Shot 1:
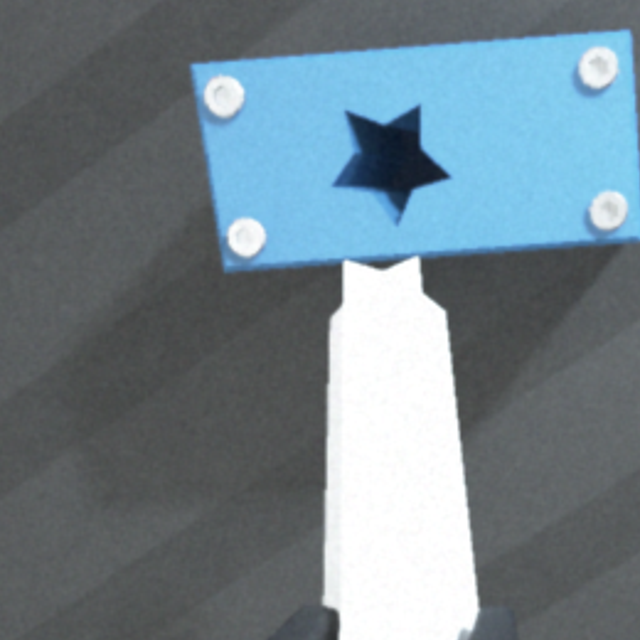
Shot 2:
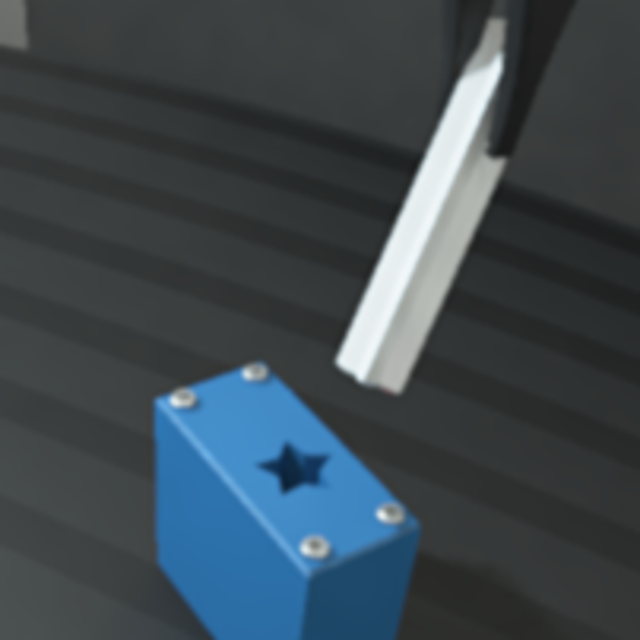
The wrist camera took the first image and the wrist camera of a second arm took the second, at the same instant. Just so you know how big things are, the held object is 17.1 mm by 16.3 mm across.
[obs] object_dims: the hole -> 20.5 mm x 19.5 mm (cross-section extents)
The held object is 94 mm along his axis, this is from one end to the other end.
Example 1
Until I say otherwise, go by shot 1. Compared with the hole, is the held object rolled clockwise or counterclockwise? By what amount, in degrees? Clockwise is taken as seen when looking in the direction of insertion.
4° clockwise
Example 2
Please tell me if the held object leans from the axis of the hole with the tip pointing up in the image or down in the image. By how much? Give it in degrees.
28° up
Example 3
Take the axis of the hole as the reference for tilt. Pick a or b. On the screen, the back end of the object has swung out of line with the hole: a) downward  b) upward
a
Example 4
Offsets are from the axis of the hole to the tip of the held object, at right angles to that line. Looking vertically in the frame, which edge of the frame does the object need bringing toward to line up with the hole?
The top edge
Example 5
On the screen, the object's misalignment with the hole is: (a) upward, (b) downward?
(b) downward
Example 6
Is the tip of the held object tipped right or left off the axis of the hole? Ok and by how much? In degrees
11° left
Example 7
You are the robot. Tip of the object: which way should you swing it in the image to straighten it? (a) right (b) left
a
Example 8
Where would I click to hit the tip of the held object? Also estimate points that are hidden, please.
[385, 296]
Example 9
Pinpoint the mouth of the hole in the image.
[389, 161]
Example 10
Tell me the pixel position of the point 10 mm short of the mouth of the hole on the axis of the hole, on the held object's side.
[375, 160]
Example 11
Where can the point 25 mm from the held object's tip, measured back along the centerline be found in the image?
[390, 400]
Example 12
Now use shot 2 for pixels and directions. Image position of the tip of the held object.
[369, 380]
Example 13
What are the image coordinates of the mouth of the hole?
[297, 468]
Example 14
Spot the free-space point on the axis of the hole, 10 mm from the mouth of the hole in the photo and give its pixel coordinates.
[300, 438]
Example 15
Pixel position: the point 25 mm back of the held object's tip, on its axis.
[410, 288]
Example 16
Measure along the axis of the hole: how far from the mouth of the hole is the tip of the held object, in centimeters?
1.99 cm
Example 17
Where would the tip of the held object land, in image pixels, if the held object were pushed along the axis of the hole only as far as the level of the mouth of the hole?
[359, 439]
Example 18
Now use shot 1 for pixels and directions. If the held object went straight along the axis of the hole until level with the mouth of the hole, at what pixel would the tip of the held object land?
[410, 285]
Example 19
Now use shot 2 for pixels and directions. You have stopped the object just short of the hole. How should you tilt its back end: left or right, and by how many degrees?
Left, 16°
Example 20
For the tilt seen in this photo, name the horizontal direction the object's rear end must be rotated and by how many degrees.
Left, 16°
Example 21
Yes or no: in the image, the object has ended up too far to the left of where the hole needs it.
No
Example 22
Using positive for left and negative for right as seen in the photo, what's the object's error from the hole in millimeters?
-14.8 mm
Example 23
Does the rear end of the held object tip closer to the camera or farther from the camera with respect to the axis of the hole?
farther
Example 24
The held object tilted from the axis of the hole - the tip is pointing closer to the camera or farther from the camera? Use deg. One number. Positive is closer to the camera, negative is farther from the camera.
26
